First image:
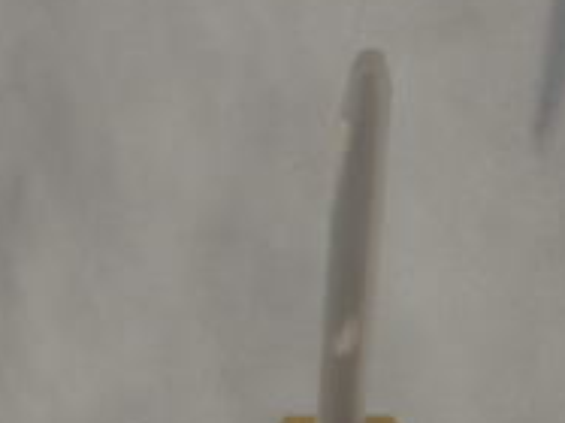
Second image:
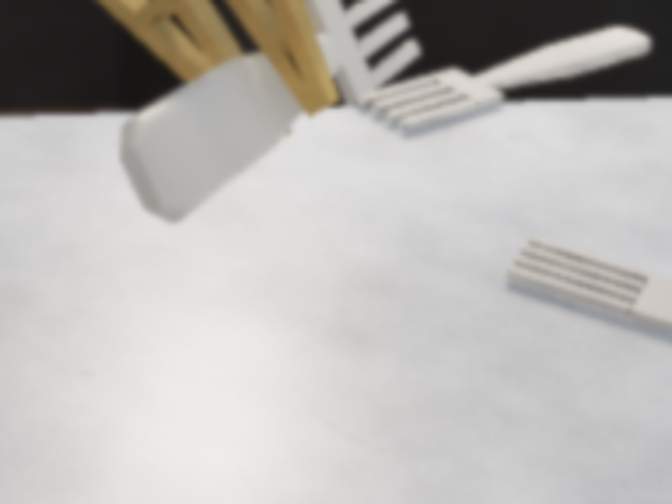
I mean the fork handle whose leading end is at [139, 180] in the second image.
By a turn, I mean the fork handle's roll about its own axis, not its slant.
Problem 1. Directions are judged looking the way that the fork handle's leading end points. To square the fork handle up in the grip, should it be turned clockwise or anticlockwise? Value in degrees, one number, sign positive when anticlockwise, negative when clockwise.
-11
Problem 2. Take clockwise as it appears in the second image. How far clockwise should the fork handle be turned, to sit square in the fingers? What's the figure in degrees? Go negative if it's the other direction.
-11
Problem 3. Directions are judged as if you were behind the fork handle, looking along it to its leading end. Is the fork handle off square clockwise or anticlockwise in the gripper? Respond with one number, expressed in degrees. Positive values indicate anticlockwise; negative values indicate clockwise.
11
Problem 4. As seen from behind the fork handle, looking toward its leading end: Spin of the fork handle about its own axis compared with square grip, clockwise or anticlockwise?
anticlockwise
